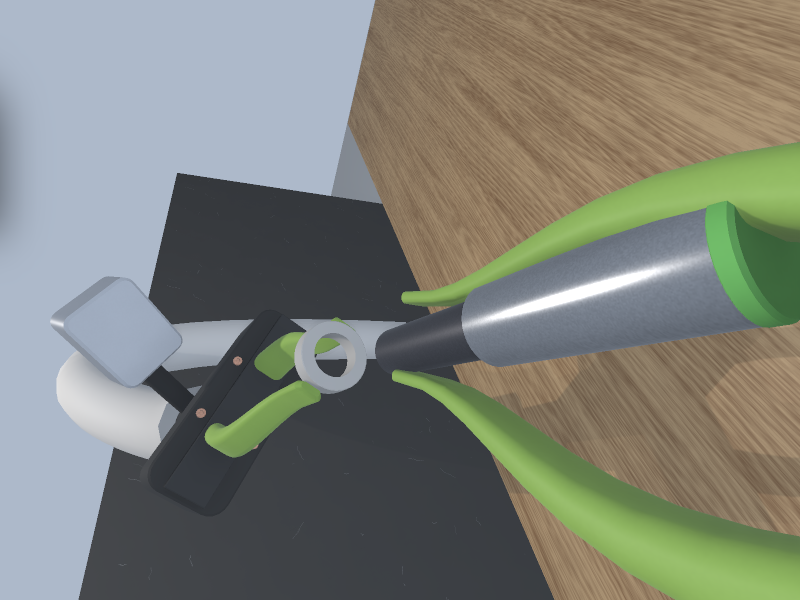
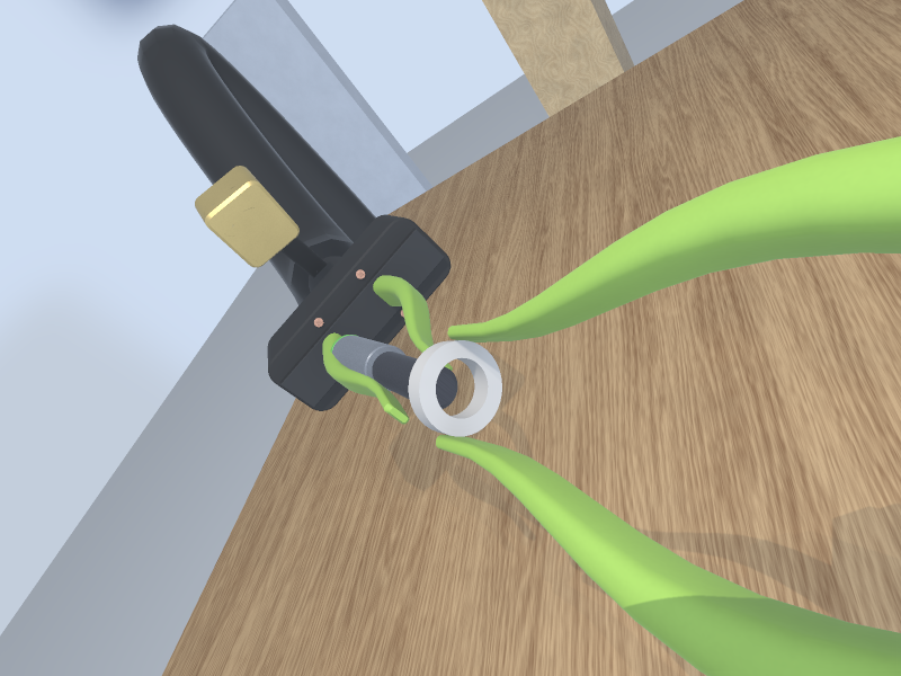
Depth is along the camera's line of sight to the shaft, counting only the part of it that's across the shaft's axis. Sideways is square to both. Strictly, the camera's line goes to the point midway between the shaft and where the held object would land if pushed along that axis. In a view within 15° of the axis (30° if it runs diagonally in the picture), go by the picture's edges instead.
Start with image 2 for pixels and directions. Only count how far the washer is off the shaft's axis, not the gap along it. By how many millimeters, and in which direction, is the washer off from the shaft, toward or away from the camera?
10.4 mm toward the camera
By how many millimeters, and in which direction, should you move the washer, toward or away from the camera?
10.4 mm away from the camera
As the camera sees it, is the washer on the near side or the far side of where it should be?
the near side
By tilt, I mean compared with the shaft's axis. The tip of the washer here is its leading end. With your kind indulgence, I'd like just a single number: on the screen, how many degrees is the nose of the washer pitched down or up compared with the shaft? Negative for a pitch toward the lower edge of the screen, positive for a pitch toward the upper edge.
-7°
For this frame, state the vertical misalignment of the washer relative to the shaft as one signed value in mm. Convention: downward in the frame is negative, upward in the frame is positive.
+1.7 mm
